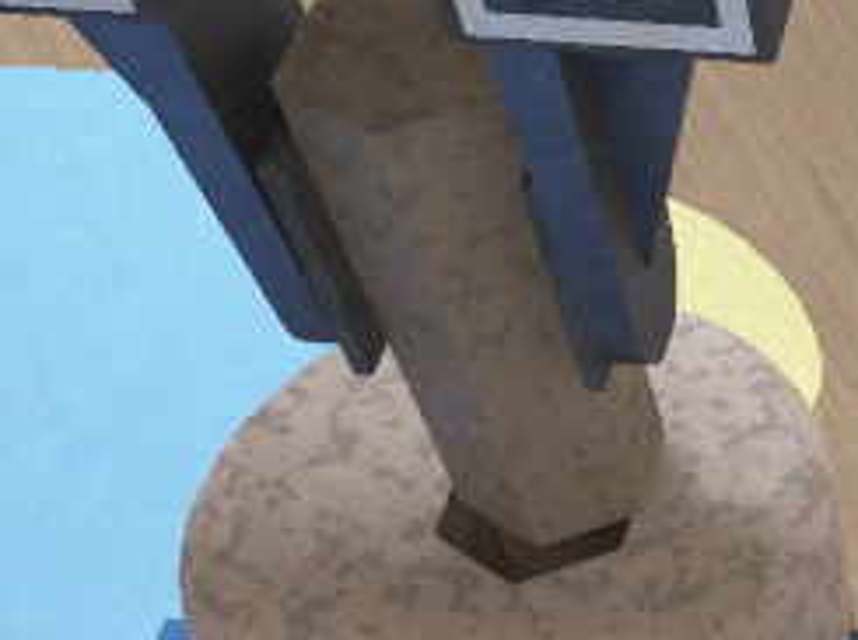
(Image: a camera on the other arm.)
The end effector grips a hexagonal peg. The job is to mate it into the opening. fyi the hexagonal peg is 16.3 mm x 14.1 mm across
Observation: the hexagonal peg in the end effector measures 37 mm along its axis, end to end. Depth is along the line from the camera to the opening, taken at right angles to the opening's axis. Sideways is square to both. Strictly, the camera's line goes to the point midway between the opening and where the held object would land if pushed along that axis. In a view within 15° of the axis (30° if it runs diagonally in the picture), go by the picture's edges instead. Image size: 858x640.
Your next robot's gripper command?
Move the hexagonal peg 2.4 mm left and 2.5 mm to the near side. Then guide it straight in.
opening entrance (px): (541, 500)
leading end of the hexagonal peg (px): (564, 466)
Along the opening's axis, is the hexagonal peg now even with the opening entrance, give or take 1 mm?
yes
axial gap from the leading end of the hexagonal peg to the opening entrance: 0.2 mm
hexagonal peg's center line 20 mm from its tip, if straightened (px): (494, 269)
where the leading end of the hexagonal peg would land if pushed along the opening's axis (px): (564, 468)
